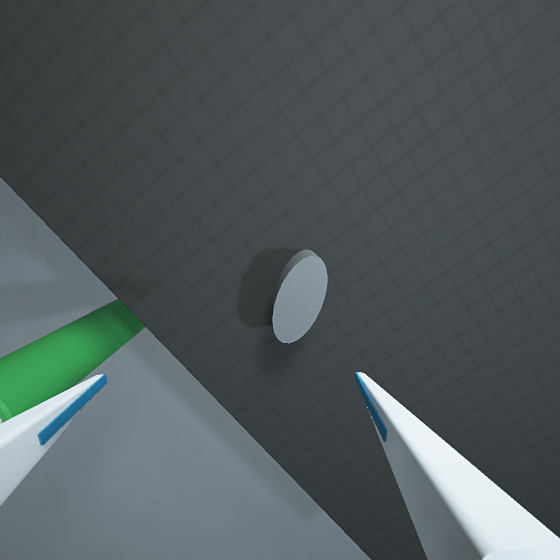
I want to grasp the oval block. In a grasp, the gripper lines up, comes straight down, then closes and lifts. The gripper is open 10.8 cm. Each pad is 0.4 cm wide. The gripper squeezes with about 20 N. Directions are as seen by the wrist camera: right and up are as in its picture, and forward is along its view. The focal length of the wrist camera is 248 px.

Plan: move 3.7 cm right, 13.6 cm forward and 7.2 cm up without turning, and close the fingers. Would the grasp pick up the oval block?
No.

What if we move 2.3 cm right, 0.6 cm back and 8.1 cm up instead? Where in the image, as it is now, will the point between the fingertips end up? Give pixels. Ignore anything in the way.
[284, 187]

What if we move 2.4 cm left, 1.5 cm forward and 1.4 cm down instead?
[188, 393]

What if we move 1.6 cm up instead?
[231, 340]

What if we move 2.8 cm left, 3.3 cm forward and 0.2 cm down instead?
[193, 357]
